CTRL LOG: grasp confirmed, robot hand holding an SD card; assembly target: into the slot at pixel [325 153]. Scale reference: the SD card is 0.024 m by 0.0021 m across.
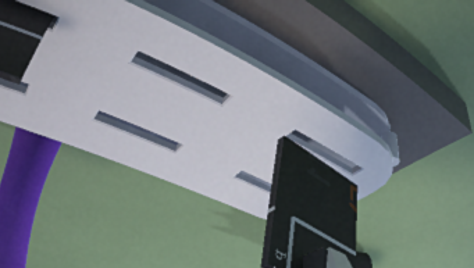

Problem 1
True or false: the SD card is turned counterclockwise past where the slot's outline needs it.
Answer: False

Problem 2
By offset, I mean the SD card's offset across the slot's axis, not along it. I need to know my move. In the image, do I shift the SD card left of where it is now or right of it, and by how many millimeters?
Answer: Right of it, 1.4 mm

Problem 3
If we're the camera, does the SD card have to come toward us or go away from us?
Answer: away from us

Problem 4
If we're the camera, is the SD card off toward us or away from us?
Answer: toward us

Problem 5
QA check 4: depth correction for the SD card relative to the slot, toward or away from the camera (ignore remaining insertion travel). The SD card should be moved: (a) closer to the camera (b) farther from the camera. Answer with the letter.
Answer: b

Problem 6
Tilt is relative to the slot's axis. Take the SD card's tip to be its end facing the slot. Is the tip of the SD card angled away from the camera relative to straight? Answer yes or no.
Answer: yes

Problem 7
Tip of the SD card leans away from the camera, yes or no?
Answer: Yes

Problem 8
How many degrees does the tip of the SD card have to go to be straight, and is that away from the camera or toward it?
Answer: 2.1°, toward the camera

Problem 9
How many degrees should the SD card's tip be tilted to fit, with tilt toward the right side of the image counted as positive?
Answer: -3.3°
